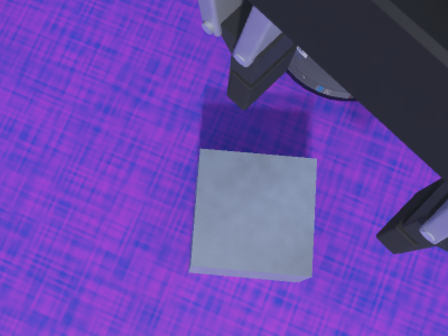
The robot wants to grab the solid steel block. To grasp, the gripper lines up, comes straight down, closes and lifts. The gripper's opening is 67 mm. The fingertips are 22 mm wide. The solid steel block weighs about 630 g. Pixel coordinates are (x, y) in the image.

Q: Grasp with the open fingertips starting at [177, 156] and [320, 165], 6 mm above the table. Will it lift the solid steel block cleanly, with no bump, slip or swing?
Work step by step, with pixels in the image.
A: Way in: clear.
The fingers overlap it by 26 mm from their tips.
Width at the pads: 49 mm
Once gripped, the pads press on it head-on.
Weight: about 630 g
Center of mass: [250, 217], 24 mm horizontally from the middle of where it's gripped
The pads can hold that.
Answer: Yes
